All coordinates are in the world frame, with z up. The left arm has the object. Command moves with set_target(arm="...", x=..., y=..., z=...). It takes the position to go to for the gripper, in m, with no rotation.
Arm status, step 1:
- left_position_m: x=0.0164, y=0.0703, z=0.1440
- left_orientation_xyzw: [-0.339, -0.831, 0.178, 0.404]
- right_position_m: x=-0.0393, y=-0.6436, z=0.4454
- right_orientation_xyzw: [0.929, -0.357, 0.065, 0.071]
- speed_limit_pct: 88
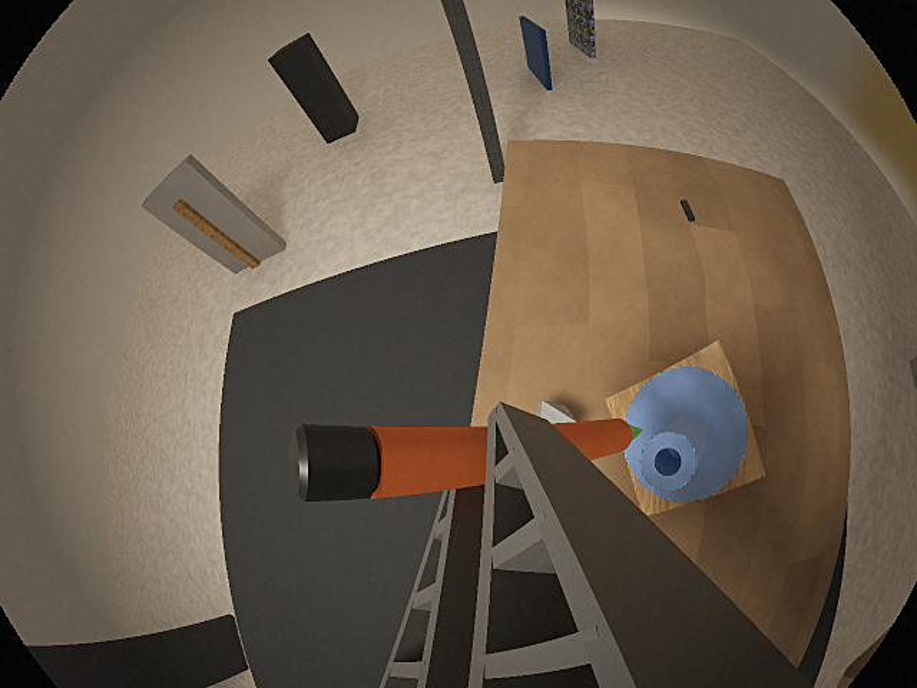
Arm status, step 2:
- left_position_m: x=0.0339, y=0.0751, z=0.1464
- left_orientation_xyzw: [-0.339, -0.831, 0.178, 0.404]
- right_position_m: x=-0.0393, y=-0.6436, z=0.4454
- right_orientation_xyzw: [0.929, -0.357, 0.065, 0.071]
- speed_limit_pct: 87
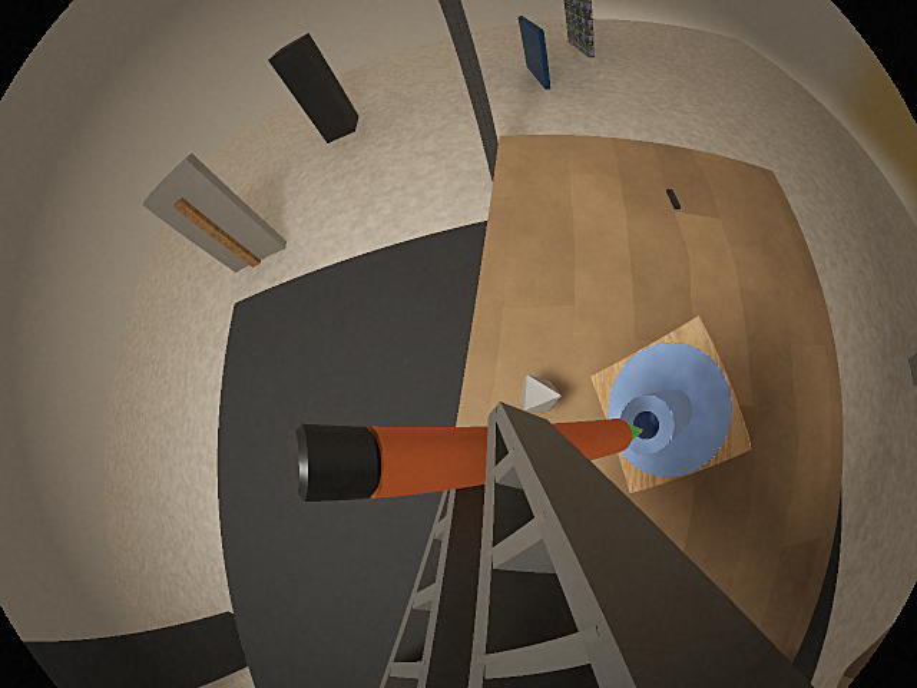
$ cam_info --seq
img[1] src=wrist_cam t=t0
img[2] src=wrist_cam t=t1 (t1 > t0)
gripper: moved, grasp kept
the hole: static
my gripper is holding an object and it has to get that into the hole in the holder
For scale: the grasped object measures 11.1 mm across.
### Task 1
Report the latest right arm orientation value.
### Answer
[0.929, -0.357, 0.065, 0.071]
